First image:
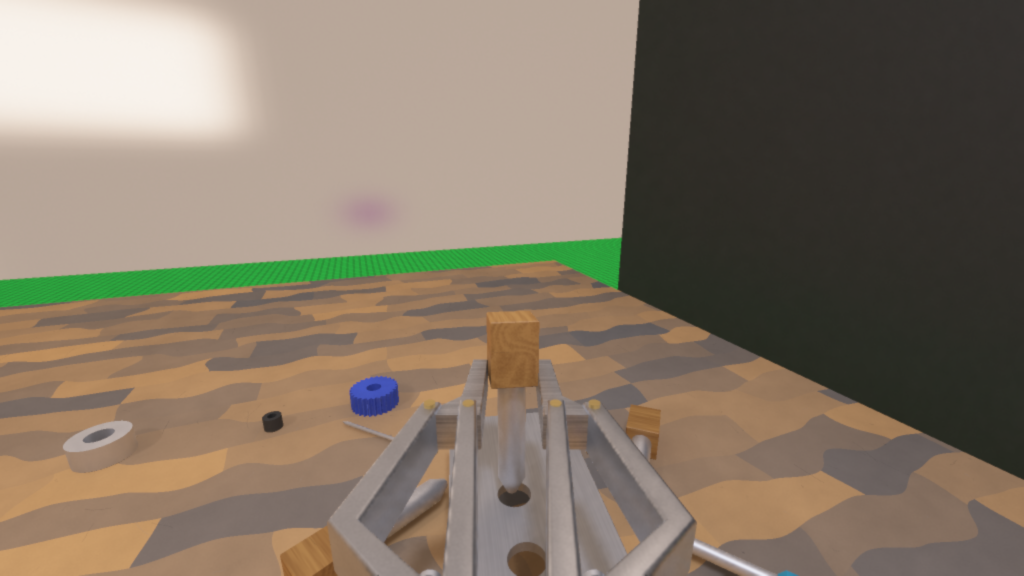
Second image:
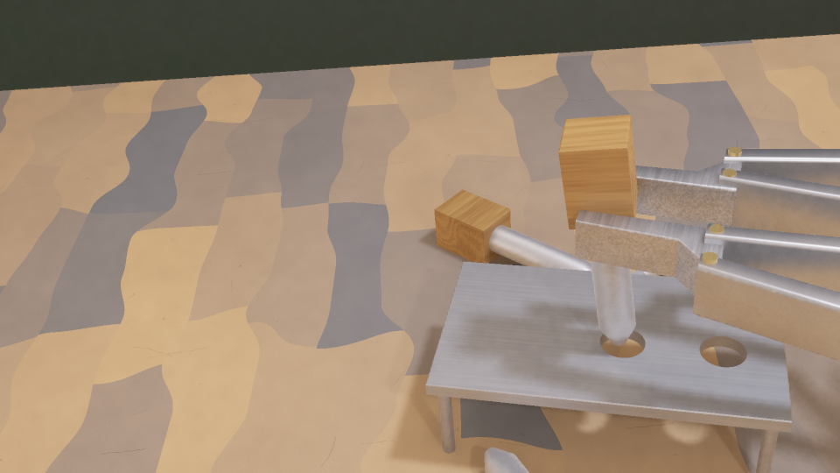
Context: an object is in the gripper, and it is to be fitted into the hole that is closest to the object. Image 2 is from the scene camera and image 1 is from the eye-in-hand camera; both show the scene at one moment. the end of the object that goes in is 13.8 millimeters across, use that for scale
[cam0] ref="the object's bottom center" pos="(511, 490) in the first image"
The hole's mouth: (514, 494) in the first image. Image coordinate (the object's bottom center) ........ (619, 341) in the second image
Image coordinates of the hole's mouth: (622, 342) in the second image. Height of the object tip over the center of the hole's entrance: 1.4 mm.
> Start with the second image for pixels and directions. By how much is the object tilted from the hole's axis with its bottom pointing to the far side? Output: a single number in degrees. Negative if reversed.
-1
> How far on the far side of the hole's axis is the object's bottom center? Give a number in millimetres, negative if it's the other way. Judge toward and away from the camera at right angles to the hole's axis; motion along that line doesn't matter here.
-1.1
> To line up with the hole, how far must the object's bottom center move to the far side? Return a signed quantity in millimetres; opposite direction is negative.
1.1
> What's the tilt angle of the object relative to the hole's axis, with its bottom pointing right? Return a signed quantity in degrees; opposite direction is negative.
7
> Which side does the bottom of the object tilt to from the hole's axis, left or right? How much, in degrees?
right, 7°
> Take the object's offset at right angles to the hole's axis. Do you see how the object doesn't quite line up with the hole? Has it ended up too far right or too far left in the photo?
It's ended up too far left.
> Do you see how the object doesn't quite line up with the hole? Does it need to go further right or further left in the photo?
It needs to go further right.
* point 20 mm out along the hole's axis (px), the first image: (514, 460)
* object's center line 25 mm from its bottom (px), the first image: (511, 444)
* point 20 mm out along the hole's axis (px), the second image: (624, 301)
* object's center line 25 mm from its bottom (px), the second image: (613, 288)
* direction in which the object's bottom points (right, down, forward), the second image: [0.20, 0.82, 0.54]
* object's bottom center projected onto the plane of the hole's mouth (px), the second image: (619, 344)
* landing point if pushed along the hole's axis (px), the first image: (511, 492)
